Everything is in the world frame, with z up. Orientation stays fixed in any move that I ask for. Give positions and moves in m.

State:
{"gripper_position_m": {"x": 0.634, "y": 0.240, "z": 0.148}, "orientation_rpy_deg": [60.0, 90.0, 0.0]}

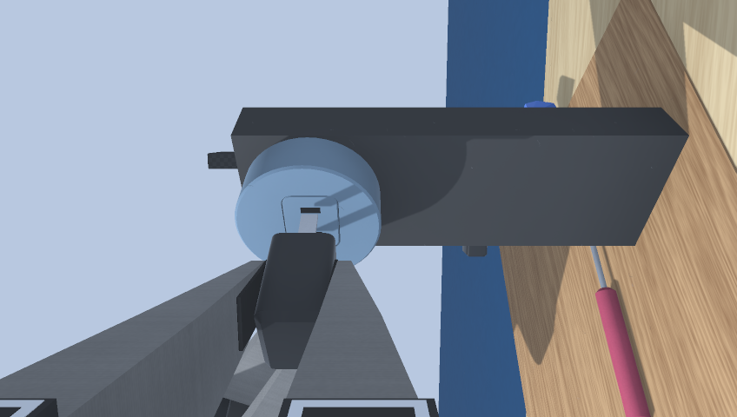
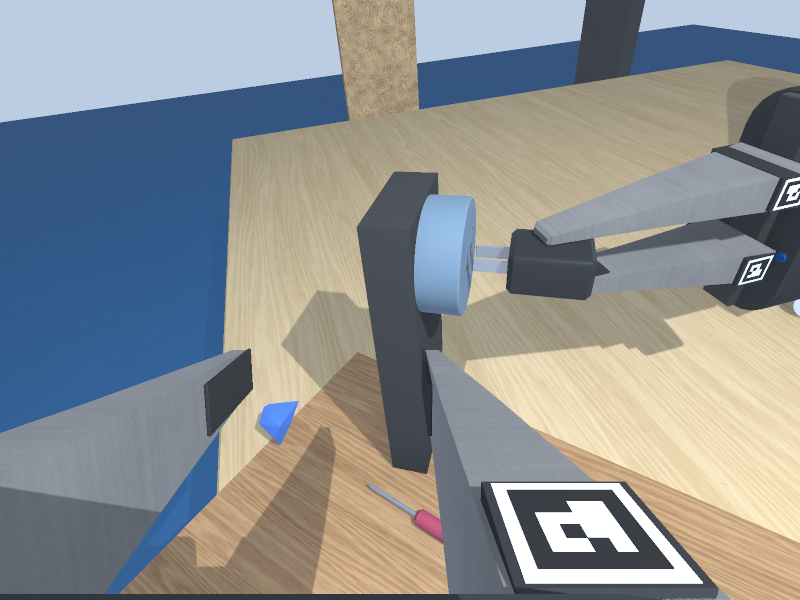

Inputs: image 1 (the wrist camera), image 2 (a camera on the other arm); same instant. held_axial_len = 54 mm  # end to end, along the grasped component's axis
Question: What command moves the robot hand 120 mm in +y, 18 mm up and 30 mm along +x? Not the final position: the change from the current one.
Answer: {"x": 0.030, "y": 0.120, "z": 0.018}
